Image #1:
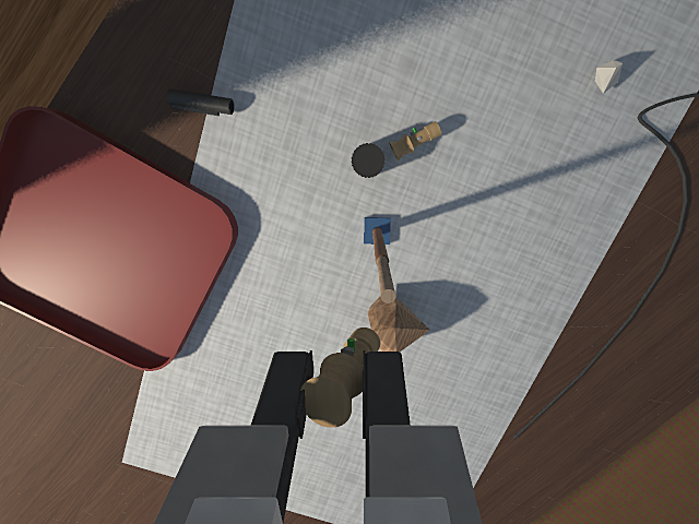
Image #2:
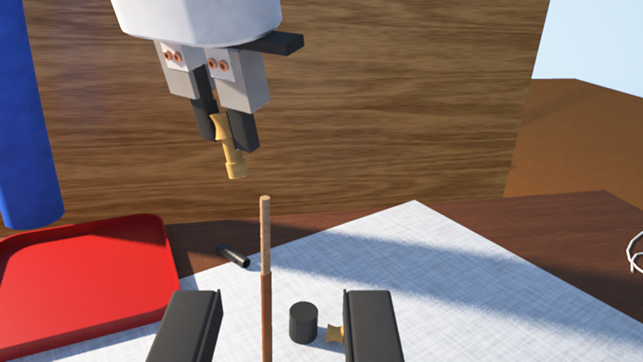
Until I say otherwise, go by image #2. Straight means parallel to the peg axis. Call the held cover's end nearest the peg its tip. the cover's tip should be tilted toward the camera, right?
no

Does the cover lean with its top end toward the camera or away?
away

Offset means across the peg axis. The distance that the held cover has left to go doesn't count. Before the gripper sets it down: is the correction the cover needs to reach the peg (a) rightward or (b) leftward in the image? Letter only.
a

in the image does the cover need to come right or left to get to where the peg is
right

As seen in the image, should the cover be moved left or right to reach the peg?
Right

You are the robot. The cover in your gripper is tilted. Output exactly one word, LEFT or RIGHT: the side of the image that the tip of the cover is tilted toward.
RIGHT

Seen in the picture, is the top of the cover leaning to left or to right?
left

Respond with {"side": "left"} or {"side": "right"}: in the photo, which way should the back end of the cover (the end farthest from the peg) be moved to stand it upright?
{"side": "right"}

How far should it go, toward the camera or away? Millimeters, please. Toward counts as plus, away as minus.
-2.5 mm

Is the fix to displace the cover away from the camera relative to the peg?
Yes
